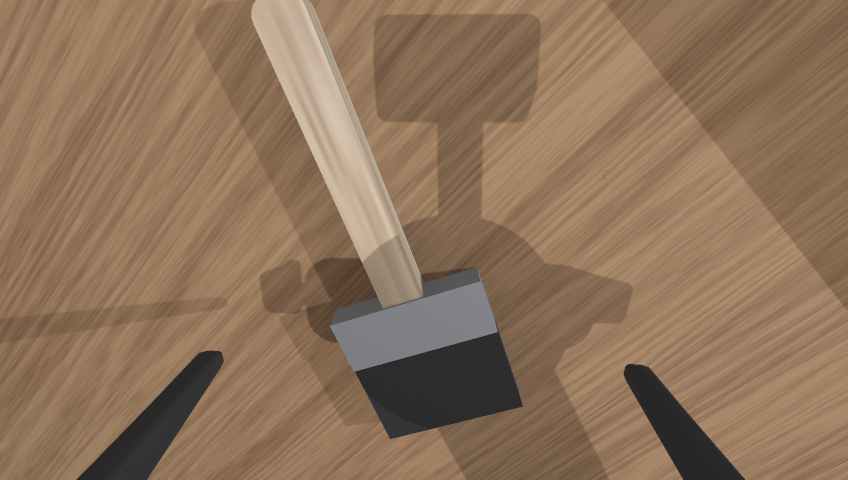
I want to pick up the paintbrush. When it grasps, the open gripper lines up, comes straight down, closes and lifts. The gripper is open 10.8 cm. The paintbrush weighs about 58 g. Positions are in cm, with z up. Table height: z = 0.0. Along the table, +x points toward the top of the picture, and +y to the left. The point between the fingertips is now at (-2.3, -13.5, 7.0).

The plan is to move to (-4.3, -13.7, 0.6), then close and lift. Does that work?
Yes.

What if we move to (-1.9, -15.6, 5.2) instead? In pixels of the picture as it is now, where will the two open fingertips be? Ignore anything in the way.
(318, 310) and (670, 321)

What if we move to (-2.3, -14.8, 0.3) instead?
(330, 254) and (586, 262)

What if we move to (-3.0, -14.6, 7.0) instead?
(268, 379) and (660, 392)

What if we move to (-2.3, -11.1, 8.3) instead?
(97, 392) and (547, 407)

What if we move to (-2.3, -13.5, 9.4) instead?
(168, 431) and (675, 448)

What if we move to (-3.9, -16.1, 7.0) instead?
(325, 406) and (705, 418)
